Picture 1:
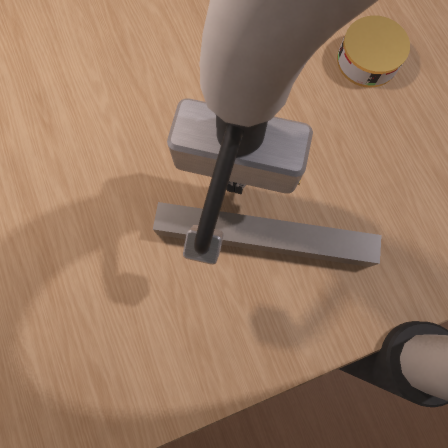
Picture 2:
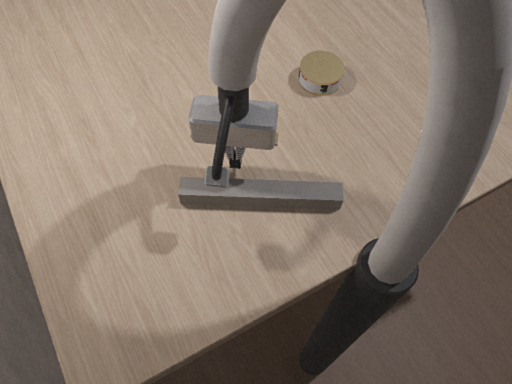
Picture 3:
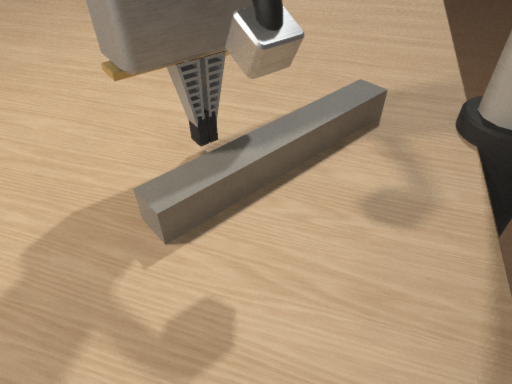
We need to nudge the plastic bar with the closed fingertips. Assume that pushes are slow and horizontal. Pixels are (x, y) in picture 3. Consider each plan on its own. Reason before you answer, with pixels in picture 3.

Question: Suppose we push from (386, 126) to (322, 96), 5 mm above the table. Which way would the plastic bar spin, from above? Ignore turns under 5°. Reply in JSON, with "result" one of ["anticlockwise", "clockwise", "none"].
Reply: Center of mass: (282, 145)
Looking along the push, its line passes 111 mm right of the center of mass.
Pushing on the right turns it counterclockwise.
Answer: {"result": "anticlockwise"}

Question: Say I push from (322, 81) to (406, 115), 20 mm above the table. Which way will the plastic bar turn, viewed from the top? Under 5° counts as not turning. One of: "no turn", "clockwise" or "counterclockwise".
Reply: Center of mass: (282, 145)
Looking along the push, its line passes 118 mm left of the center of mass.
Pushing on the left turns it clockwise.
Answer: clockwise

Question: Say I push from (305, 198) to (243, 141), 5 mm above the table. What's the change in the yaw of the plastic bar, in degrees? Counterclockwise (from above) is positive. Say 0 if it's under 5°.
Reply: Center of mass: (282, 145)
Looking along the push, its line passes 18 mm left of the center of mass.
Pushing on the left turns it clockwise.
Answer: -28
